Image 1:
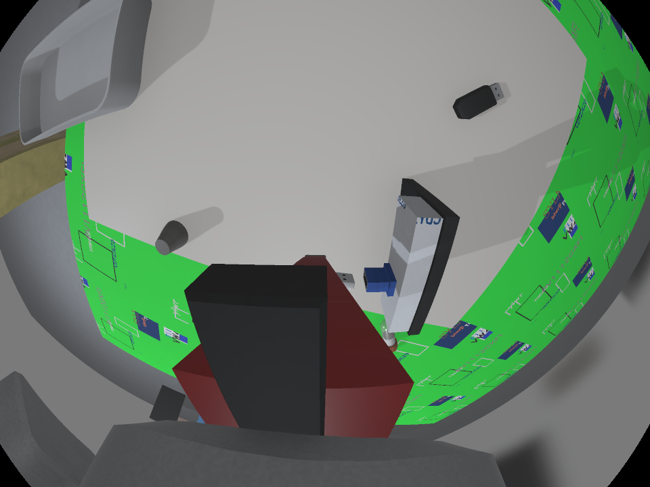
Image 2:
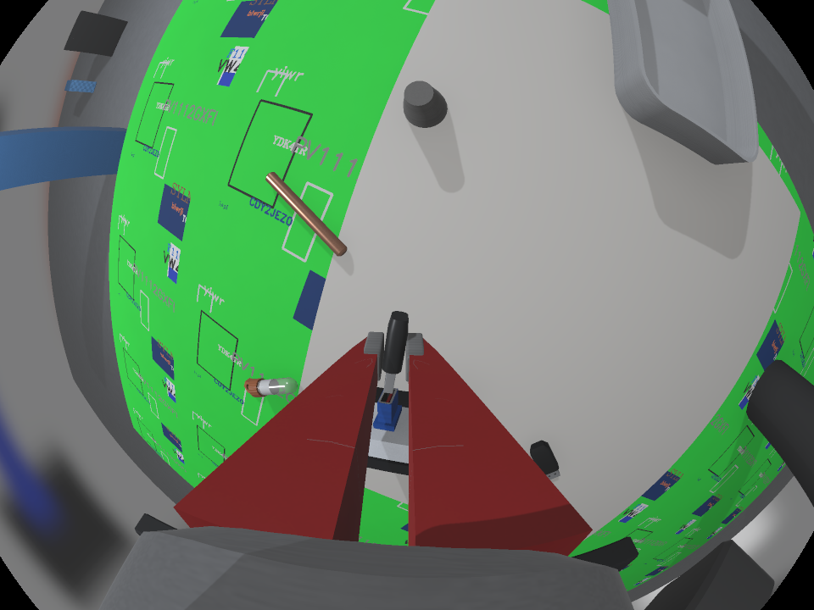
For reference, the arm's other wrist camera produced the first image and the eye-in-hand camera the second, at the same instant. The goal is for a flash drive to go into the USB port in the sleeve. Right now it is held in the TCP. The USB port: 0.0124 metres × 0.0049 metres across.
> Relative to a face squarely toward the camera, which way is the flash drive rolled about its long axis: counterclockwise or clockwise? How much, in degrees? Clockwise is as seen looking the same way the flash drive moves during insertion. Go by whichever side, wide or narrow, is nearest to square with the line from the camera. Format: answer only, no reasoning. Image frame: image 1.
Clockwise, 27°

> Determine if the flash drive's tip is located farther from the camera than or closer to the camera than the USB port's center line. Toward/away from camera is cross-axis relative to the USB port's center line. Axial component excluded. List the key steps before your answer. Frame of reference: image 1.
Image 1: tip at [353, 281], USB port at [365, 279]
Image 2: tip at [388, 386], USB port at [388, 395]
Let g be the gap along the axis, d the offset away from image 1's camera, and s the offset downward in image 1
s ≈ 1.0 mm
In image 1 it looks 7.3 mm out along the axis: 0.98 g + 0.18 d = 7.3
In image 2 it looks 0.3 mm across the axis (right is positive): -0.41 d - 0.91 s = 0.3
Solving: g = 8.0 mm, d = -3.0 mm
=> Closer

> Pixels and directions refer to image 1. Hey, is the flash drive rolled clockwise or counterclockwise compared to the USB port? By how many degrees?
Counterclockwise, 12°

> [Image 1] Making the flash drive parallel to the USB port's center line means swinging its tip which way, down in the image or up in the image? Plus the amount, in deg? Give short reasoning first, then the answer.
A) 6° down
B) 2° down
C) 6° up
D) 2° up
Tip at [353, 281]
10 mm back along its center line: [336, 279]
If it were straight, that would be at [336, 281]
The difference has a component of 1.8 px up in the image
At about 1.69 px/mm, that's 1.8 / 1.69 = 1.1 mm
Its tail end leans asin(1.1 / 10) = 6° that way, so its tip points down in the image
=> C
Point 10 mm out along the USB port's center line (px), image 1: [349, 279]
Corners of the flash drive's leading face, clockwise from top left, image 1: [352, 273], [355, 282], [353, 289], [351, 280]
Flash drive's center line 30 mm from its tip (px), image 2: [397, 333]
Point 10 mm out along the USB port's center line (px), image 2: [388, 379]
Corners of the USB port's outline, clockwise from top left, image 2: [386, 388], [395, 389], [389, 402], [380, 401]
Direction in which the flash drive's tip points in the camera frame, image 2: [-0.15, 0.92, 0.35]
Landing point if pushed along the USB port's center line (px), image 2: [388, 398]
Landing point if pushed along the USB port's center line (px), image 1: [366, 281]

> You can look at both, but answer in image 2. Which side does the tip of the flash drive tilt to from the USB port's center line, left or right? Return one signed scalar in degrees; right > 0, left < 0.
-7

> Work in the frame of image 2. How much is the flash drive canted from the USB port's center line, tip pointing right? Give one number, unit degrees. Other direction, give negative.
-7
